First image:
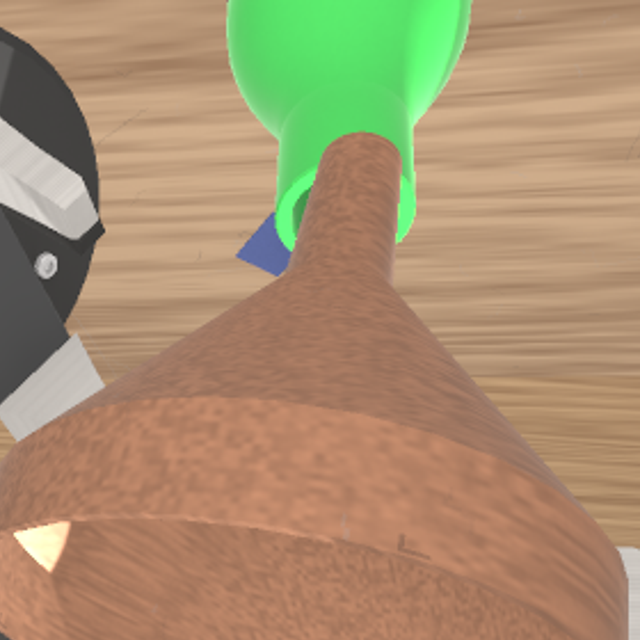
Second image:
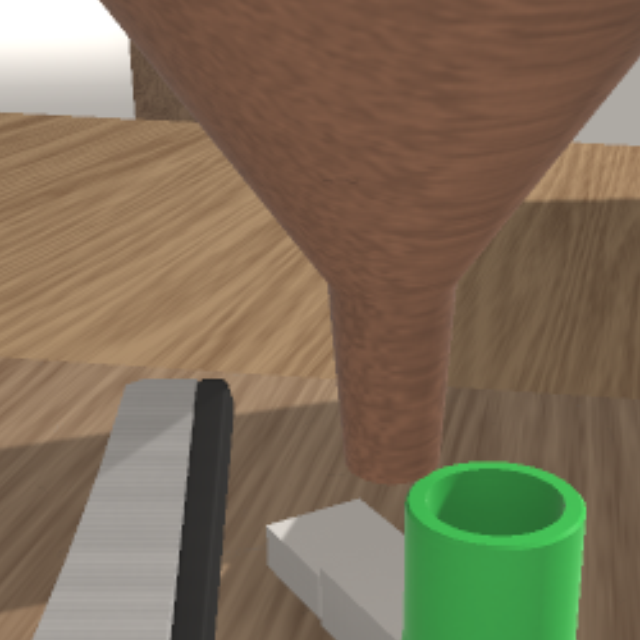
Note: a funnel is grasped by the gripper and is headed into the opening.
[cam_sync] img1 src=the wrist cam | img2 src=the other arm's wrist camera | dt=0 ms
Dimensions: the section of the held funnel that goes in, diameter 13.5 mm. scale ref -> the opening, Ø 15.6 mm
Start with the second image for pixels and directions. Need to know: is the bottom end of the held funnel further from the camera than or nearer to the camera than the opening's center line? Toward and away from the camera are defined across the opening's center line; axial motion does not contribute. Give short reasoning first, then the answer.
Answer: The second image: tip at (391, 456), opening at (495, 500)
The first image: tip at (360, 166), opening at (343, 217)
Let g be the gap along the axis, d the offset away from the second image's camera, and s the offset to the right in the second image
s ≈ -11.7 mm
In the second image it looks 4.3 mm out along the axis: 0.88 g + 0.48 d + 0.03 s = 4.3
In the first image it looks 2.1 mm across the axis (right is positive): 1.0 d + 0.05 s = 2.1
Solving: g = 3.8 mm, d = 2.7 mm
Final answer: further
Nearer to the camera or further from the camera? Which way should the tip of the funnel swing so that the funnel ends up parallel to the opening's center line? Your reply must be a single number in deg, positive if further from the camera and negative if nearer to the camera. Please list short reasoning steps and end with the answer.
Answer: If it were straight, the funnel would be seen about 64° from end-on
It's seen about 56° from end-on
Its rear end leans 64 - 56 = 8° nearer to the camera, so its tip points further from the camera
Final answer: -8
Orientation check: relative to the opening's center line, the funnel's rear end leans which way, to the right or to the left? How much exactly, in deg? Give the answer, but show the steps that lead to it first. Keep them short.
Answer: Tip at (391, 456)
30 mm back along its center line: (392, 207)
If it were straight, that would be at (393, 195)
The difference has a component of 1.0 px to the right
At about 9.86 px/mm, that's 1.0 / 9.86 = 0.1 mm
Its rear end leans asin(0.1 / 30) = 0° that way
Final answer: 0 degrees
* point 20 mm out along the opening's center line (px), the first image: (343, 323)
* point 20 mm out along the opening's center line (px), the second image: (502, 332)
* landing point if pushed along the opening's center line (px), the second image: (391, 486)
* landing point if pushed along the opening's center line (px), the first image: (360, 147)
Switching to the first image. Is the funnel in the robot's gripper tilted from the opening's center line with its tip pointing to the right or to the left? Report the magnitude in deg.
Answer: right, 8 degrees
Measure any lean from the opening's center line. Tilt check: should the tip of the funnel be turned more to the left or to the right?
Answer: left
